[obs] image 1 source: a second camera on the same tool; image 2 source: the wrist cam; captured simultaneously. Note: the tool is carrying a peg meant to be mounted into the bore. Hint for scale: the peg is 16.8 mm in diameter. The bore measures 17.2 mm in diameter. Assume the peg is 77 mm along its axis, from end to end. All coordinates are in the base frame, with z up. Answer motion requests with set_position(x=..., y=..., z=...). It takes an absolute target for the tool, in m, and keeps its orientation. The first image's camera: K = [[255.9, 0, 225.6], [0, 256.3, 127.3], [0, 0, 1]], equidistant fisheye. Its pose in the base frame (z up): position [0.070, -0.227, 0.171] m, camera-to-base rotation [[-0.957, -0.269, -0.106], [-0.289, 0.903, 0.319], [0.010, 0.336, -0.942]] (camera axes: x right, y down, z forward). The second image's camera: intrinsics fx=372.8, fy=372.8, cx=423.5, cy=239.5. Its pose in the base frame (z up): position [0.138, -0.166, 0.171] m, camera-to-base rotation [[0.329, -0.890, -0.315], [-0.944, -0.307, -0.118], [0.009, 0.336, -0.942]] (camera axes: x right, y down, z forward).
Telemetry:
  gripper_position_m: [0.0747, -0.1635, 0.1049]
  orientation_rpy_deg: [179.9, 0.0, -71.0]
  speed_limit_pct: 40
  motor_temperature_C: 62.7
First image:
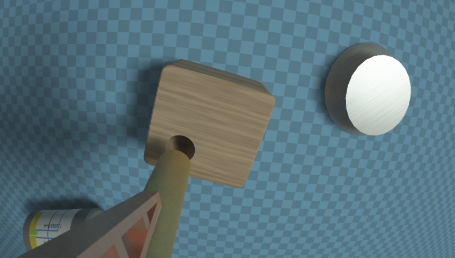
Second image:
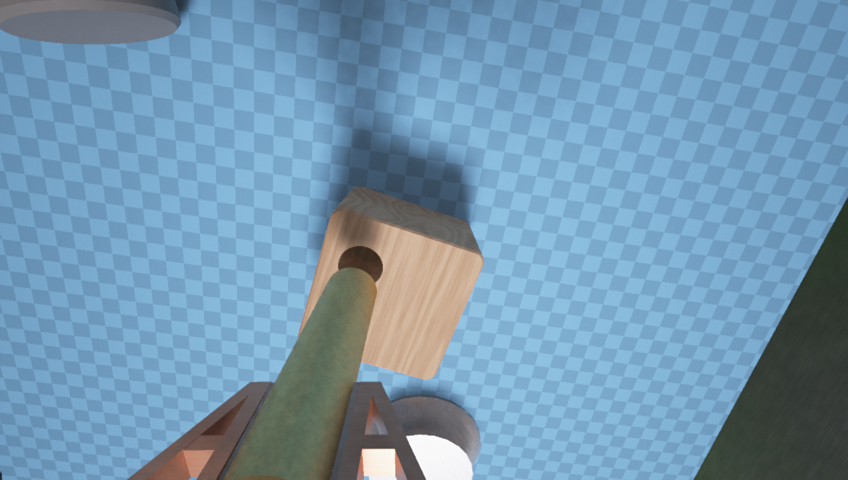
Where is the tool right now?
[0.0747, -0.1635, 0.1049]
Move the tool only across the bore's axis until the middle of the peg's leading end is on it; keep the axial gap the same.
set_position(x=0.0749, y=-0.1635, z=0.1049)
